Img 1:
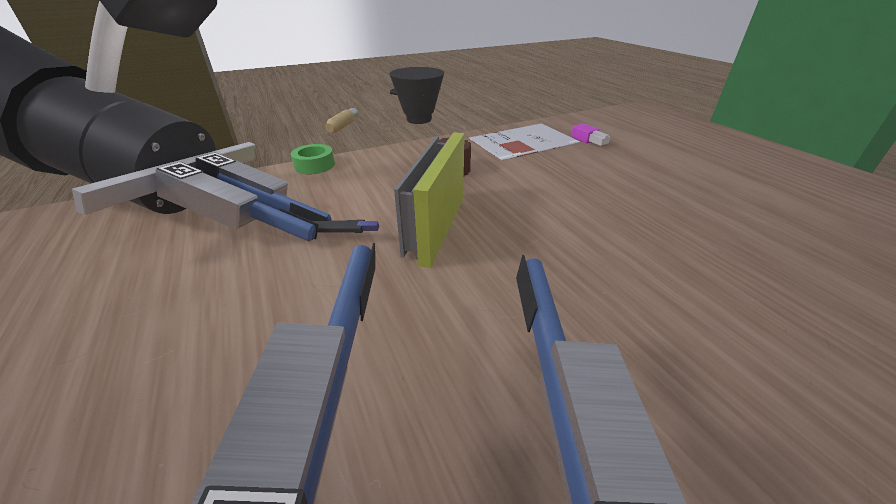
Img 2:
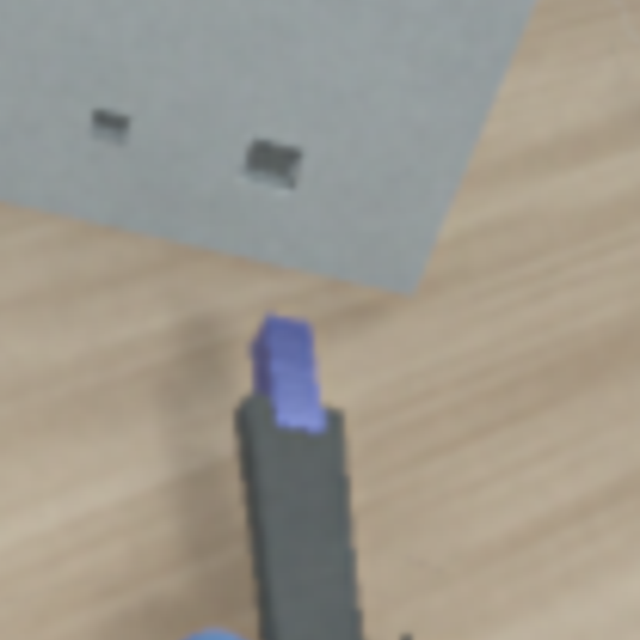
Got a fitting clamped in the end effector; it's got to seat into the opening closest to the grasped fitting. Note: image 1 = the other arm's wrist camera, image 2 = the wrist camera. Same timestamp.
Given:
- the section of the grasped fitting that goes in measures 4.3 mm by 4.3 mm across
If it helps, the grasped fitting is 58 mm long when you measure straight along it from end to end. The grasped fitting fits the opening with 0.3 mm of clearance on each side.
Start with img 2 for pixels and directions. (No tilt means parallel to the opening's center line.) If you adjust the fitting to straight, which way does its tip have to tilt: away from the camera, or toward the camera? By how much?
Away from the camera, 6 degrees
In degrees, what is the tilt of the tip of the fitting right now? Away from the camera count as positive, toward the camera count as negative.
-6°
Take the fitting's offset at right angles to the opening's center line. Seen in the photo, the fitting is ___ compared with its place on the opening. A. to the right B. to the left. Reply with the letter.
A
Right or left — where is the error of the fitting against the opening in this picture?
Right
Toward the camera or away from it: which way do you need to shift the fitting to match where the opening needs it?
Toward
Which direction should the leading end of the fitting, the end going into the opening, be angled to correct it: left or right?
right
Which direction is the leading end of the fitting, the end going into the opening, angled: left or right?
left
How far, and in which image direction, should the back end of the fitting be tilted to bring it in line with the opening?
7° to the left
